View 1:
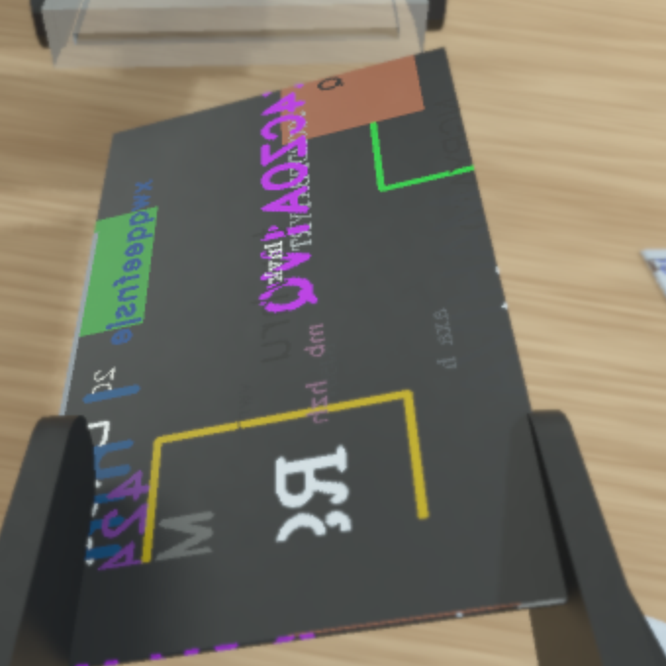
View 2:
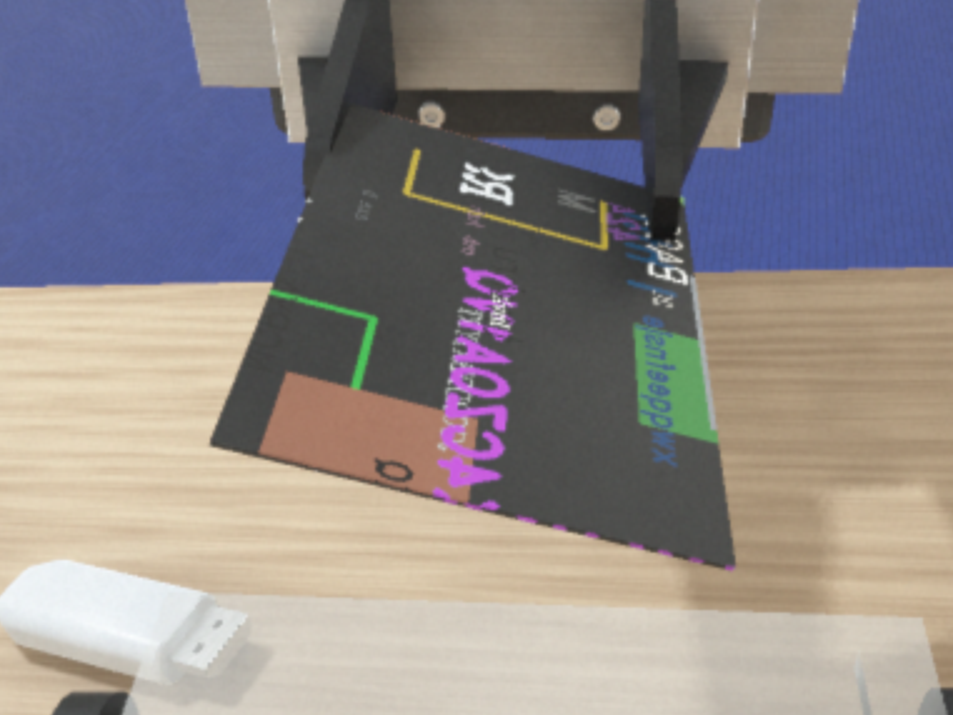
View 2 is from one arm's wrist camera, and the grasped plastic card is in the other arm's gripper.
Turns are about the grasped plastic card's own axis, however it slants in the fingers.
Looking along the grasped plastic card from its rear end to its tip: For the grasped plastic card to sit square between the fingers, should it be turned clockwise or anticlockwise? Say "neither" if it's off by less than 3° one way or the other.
Clockwise

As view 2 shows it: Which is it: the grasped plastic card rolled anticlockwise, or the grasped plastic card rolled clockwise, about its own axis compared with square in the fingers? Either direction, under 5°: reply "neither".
Clockwise

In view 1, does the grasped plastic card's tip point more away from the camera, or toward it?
Away
